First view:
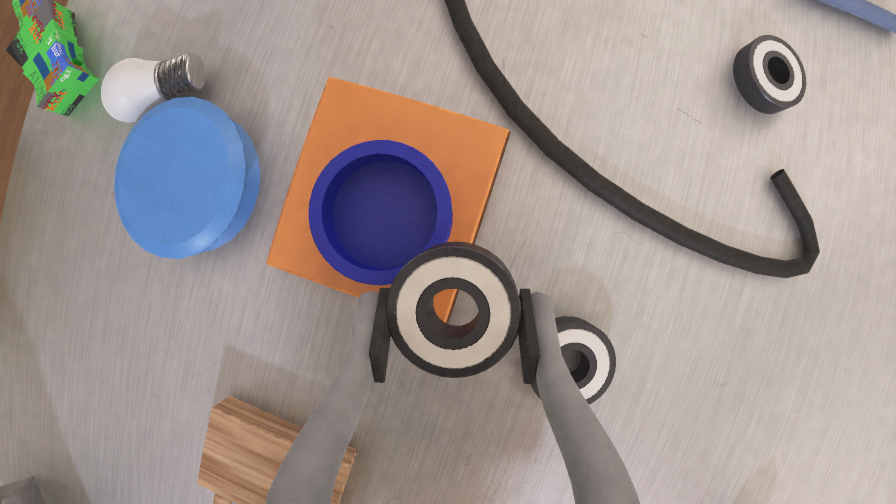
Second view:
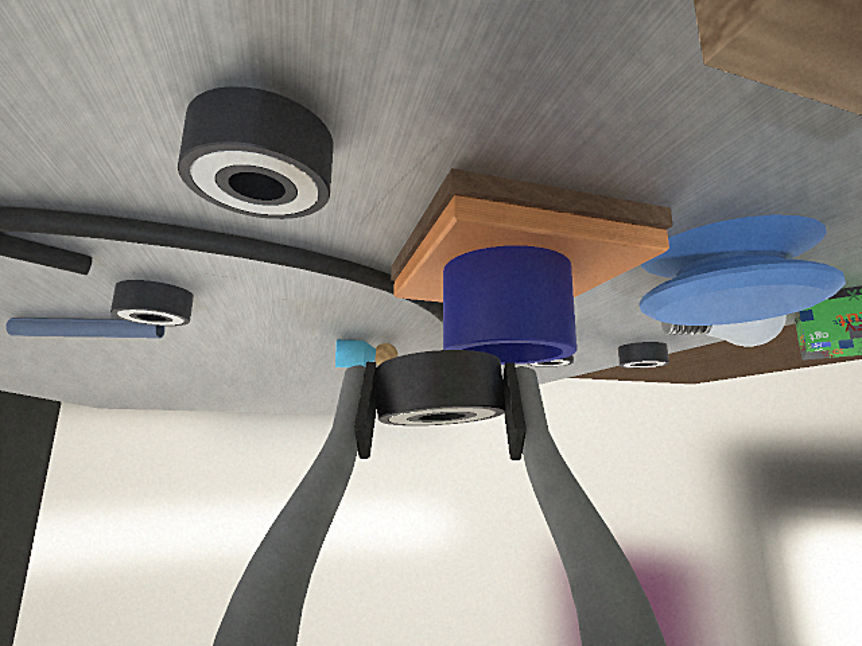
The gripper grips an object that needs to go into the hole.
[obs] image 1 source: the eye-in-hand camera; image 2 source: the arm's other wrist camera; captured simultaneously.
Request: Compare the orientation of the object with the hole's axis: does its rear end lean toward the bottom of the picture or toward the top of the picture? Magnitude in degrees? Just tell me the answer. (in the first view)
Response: 5° down

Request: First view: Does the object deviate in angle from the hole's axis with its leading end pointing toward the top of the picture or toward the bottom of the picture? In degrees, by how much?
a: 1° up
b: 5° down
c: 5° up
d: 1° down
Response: c

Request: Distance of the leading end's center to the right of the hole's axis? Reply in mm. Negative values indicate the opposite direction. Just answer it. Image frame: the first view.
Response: 19

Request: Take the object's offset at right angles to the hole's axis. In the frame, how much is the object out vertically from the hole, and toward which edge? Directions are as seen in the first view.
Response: 21 mm, toward the bottom edge

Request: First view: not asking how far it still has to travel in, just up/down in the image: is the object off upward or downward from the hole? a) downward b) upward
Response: a

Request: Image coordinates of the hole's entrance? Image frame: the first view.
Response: (378, 211)

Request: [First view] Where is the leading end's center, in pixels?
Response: (456, 303)

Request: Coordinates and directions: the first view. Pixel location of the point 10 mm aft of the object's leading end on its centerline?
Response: (453, 312)

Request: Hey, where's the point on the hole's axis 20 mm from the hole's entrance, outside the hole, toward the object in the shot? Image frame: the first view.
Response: (362, 205)

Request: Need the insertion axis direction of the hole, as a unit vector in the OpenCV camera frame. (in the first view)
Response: [0.02, -0.01, 1.00]

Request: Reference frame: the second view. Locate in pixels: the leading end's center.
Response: (438, 367)

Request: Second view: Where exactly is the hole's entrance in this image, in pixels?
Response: (508, 353)

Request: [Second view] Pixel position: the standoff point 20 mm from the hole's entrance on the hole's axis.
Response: (511, 428)

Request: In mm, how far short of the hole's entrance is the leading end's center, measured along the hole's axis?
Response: 7 mm

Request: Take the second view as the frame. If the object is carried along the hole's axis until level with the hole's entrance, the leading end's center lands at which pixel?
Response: (438, 336)

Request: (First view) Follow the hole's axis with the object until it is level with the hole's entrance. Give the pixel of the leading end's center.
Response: (456, 299)

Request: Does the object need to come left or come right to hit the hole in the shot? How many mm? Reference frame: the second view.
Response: Right, 18 mm

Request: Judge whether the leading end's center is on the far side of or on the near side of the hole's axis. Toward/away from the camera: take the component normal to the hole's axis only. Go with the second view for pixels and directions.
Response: Near side

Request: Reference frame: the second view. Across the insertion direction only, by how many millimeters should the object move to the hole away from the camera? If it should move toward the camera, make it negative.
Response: +23 mm

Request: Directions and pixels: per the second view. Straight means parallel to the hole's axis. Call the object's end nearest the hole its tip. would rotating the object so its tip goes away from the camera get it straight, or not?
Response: no

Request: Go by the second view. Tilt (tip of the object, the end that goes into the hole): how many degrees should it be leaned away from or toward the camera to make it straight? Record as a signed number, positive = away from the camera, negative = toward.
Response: -4°
